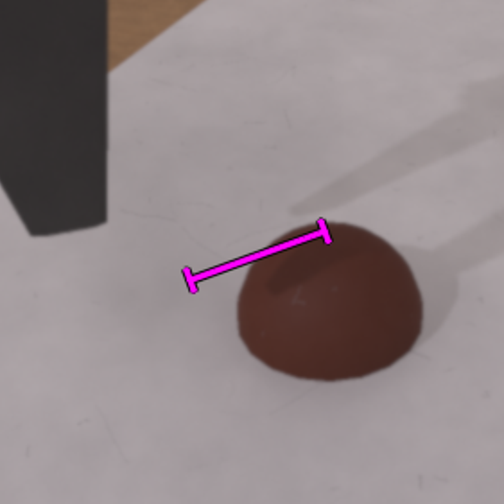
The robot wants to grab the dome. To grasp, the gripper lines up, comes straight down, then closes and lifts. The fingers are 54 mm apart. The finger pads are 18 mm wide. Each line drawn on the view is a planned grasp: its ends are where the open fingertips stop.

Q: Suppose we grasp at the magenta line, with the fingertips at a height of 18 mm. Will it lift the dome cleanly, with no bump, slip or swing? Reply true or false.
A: false
